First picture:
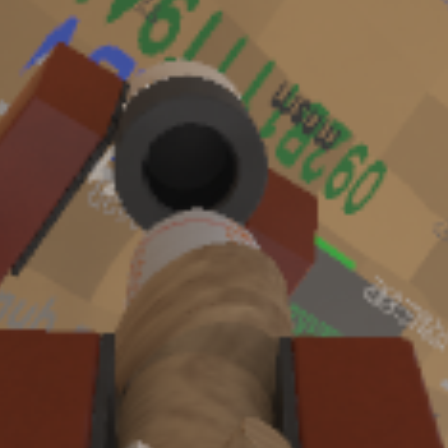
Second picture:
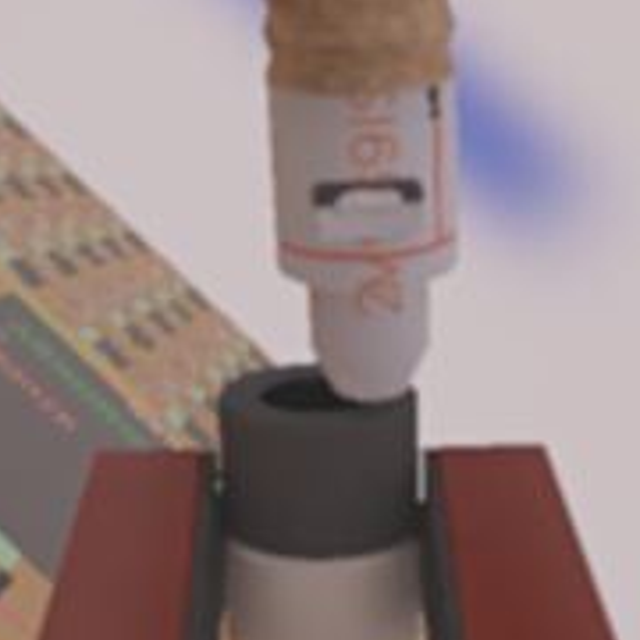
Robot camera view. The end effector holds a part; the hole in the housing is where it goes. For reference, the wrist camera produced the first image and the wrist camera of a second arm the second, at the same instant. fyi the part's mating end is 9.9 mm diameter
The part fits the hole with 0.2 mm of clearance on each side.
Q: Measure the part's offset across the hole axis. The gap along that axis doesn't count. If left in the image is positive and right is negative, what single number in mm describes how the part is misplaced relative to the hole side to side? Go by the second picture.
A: -4.7 mm
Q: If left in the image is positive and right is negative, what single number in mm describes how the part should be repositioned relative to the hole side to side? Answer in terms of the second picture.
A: +4.7 mm
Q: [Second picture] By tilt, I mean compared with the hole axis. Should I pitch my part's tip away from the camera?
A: No.
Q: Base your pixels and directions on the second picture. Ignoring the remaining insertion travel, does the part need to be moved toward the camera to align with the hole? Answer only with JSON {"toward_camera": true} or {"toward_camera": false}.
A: {"toward_camera": false}
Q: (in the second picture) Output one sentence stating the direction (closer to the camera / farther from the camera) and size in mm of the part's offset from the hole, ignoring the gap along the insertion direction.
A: The part is 5.8 mm closer to the camera.
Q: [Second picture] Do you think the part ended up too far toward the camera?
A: Yes
